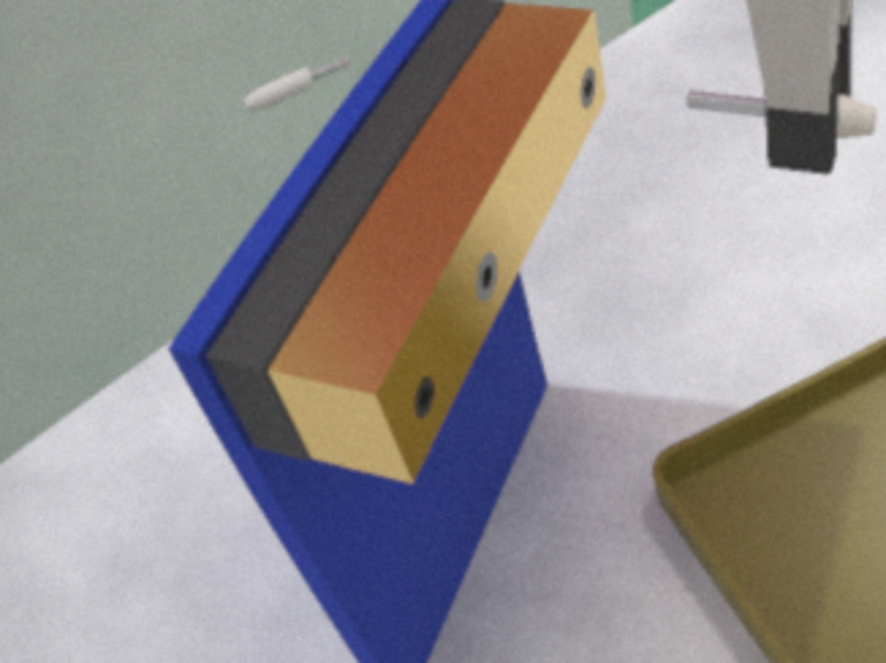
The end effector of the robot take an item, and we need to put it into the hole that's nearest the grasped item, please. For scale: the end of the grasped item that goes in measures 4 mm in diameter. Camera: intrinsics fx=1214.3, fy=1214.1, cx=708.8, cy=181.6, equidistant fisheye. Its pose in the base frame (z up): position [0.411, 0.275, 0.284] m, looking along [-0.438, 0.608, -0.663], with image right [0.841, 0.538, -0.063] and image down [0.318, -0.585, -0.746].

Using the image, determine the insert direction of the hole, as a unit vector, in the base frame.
[-0.95, -0.31, 0.00]
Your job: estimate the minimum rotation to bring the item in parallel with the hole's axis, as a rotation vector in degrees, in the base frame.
[0, 0, 0]
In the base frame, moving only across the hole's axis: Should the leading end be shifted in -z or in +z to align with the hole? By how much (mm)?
+z, 0.1 mm
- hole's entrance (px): [588, 87]
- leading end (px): [687, 99]
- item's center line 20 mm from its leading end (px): [779, 109]
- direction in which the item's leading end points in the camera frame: [-0.97, -0.13, 0.23]
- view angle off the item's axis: 75.4°
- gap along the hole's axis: 22.7 mm
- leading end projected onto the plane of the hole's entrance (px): [588, 88]
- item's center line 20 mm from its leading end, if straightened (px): [779, 109]
